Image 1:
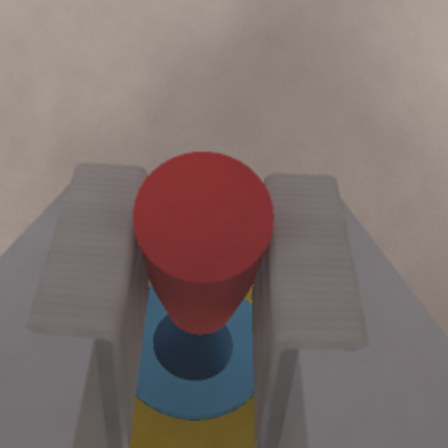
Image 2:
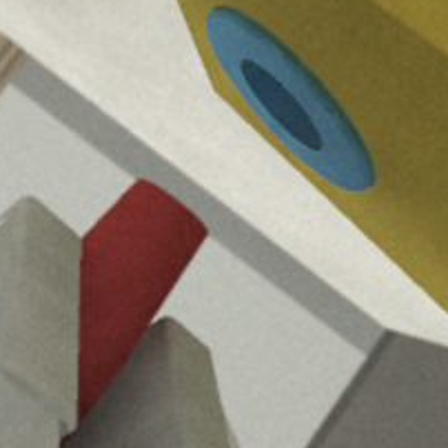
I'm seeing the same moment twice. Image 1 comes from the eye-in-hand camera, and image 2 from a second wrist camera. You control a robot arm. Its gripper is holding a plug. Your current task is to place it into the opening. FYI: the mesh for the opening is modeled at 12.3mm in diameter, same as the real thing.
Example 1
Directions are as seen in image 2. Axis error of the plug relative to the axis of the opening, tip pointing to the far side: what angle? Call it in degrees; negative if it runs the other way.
9
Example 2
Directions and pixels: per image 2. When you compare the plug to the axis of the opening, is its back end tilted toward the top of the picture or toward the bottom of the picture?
Down
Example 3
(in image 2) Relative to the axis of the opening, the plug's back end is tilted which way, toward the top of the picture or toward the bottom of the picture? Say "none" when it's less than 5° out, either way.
Down
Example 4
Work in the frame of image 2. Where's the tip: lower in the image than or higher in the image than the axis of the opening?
Lower
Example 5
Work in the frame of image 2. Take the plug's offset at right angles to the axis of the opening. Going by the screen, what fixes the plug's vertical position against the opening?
Bring it higher
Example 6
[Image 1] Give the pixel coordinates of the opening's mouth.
[193, 343]
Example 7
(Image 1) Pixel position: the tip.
[200, 300]
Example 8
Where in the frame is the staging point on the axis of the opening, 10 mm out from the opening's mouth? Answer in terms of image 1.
[202, 316]
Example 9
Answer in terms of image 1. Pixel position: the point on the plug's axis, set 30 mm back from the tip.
[203, 223]
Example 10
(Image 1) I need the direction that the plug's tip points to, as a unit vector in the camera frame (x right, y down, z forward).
[-0.04, 0.50, 0.86]
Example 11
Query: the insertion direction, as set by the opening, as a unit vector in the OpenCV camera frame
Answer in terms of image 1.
[-0.16, 0.67, 0.73]
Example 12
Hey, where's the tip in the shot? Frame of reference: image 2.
[172, 206]
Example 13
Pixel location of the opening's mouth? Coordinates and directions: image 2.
[280, 105]
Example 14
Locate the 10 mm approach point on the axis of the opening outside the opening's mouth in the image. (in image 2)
[205, 167]
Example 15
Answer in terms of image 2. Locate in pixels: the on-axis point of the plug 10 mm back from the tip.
[113, 281]
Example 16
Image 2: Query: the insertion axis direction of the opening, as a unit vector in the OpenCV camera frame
[0.76, -0.64, -0.04]
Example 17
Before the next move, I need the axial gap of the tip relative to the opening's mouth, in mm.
15.2 mm
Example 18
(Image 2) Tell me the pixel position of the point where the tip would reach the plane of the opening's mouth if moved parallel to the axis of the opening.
[285, 112]
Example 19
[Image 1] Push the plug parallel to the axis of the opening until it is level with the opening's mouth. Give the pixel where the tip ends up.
[187, 343]
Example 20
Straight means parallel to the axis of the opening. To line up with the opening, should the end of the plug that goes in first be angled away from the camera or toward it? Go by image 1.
toward
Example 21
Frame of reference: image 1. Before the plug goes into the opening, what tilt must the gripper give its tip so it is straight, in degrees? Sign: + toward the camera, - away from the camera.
+14°
